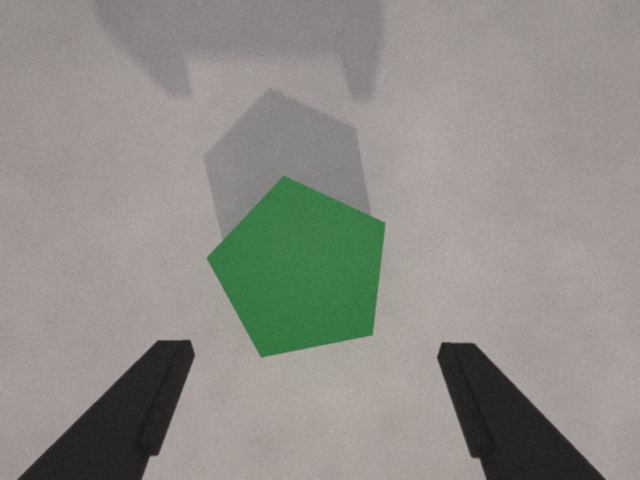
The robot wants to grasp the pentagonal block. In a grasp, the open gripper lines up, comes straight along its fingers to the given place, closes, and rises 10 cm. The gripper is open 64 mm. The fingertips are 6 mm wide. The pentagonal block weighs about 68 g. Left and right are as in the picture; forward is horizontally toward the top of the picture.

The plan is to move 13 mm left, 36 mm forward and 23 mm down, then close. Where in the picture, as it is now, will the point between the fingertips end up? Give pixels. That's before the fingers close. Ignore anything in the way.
(276, 220)

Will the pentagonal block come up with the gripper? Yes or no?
No

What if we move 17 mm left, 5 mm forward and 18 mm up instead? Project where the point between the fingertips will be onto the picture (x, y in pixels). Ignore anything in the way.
(234, 350)

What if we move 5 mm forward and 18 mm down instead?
(316, 315)

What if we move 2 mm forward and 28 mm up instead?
(315, 379)

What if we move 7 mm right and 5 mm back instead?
(342, 367)
